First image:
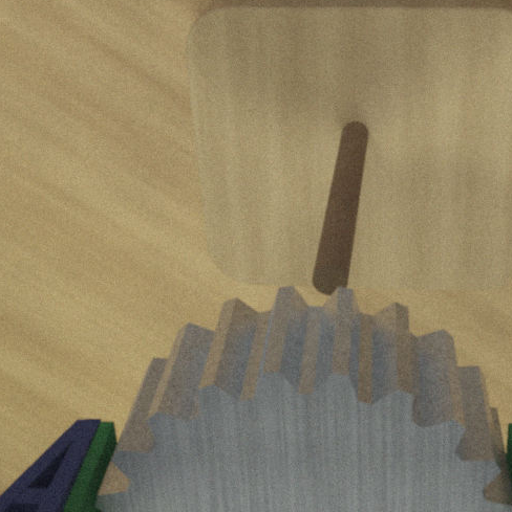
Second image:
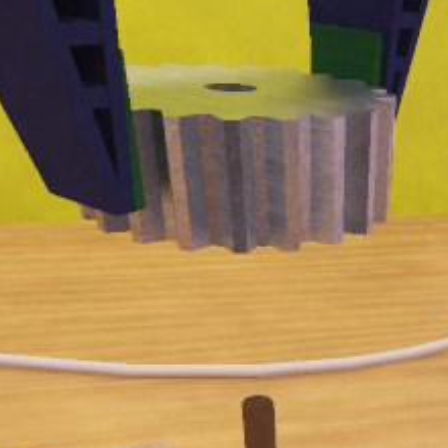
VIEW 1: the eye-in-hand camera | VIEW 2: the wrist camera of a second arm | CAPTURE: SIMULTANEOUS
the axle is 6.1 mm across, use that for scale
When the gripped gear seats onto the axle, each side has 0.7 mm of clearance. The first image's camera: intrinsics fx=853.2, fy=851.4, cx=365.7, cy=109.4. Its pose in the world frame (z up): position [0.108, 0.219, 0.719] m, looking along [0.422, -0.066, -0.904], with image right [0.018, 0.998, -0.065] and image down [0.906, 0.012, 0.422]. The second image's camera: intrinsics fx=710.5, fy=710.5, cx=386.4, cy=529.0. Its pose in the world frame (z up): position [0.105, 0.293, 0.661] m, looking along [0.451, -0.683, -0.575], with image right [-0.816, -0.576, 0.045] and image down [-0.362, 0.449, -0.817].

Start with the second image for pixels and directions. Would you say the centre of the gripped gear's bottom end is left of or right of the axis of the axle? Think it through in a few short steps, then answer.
Leading end at (239, 202), axle at (257, 401)
Gap along the axis ≈ 35.2 mm
Pushed straight on, it lands at (253, 405)
Its miss has a component of 4.8 px left
Scale that way ≈ 5.38 px/mm
Offset = 4.8 / 5.38 = 0.9 mm
So: left

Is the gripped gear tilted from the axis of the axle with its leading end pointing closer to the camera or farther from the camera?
farther

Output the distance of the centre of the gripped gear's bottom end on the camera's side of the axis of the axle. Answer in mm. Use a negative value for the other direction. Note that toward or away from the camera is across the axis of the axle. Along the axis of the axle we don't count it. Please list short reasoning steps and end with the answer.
The second image: leading end at (239, 202), axle at (257, 401)
The first image: leading end at (315, 441), axle at (329, 282)
Let g be the gap along the axis, d the offset away from the second image's camera, and s the offset to the right in the second image
s ≈ -0.9 mm
In the second image it looks 31.2 mm out along the axis: 0.91 g + 0.42 d = 31.2
In the first image it looks 1.7 mm across the axis (right is positive): -0.57 d - 0.82 s = 1.7
Solving: g = 35.1 mm, d = -1.7 mm
So: 1.7
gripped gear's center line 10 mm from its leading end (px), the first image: (310, 502)
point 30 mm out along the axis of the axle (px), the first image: (307, 414)
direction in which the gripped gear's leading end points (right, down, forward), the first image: [0.01, -0.37, 0.93]
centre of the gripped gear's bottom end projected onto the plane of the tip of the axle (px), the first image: (340, 279)

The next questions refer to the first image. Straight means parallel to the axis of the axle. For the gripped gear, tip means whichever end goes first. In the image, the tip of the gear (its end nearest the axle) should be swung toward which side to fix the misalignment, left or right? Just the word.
right

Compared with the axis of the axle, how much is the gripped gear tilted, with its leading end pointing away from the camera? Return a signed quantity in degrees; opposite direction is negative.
4
